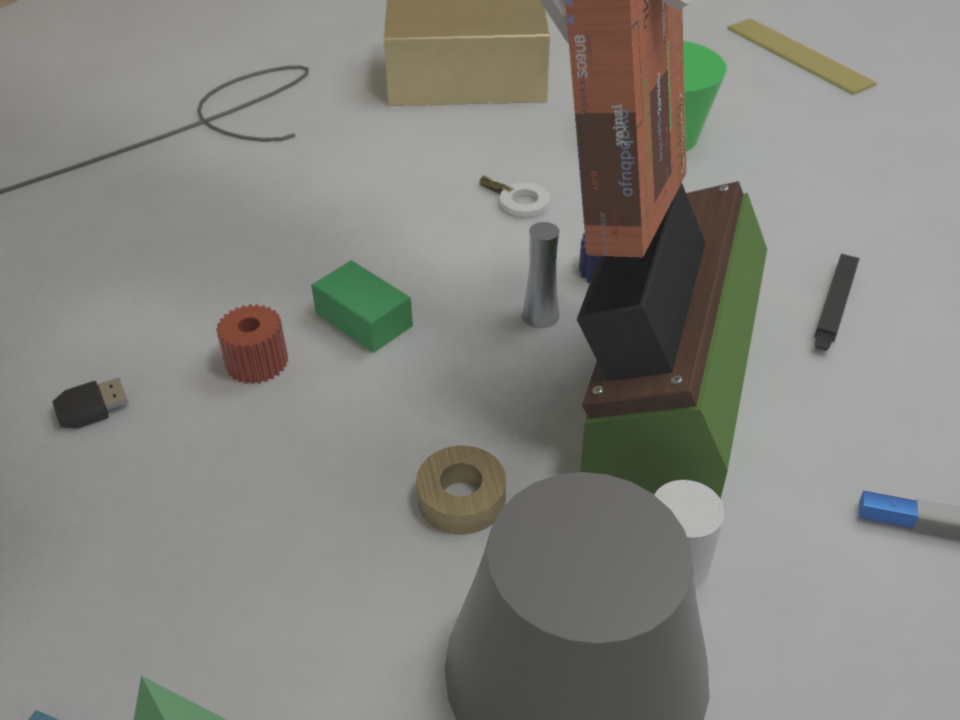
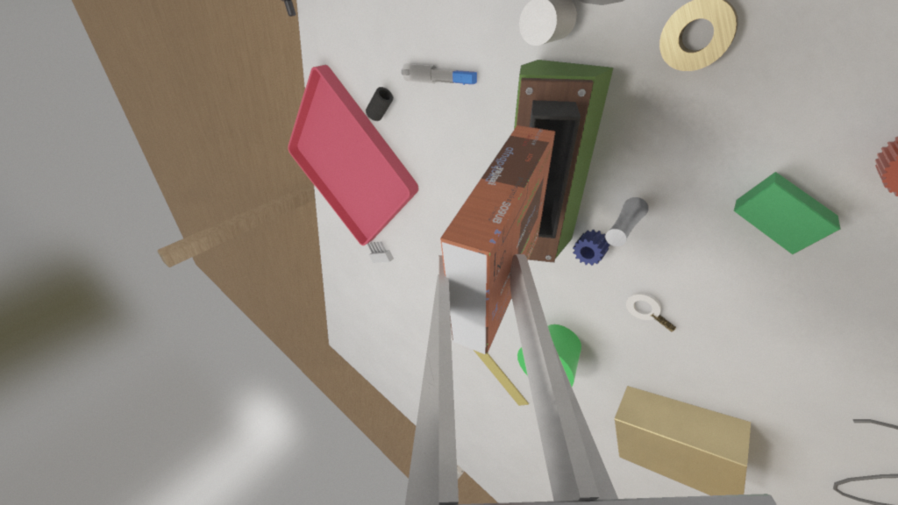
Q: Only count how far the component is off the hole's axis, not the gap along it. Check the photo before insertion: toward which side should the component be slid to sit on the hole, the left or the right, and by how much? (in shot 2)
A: The right, 9 mm

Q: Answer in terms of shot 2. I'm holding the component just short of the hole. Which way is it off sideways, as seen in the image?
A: Left.

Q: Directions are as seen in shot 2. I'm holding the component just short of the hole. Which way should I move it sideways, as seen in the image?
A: Right.

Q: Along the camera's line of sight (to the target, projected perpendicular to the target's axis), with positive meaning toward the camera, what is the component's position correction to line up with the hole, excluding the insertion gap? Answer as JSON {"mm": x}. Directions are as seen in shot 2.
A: {"mm": -5}

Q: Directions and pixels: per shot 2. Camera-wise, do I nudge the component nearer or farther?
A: farther

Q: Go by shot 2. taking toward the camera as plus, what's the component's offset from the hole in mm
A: +5 mm

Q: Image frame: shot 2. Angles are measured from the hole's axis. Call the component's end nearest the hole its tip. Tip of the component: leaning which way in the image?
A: Right

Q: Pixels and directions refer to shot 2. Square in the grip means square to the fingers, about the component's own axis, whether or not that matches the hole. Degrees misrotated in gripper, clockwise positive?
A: -6°

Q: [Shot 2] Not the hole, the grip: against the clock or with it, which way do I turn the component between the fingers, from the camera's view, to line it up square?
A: with

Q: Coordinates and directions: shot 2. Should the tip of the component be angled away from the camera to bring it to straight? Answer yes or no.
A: yes

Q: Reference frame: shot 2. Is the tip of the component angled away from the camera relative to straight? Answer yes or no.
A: no

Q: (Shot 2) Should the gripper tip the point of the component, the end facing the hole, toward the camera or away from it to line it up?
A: Away from it
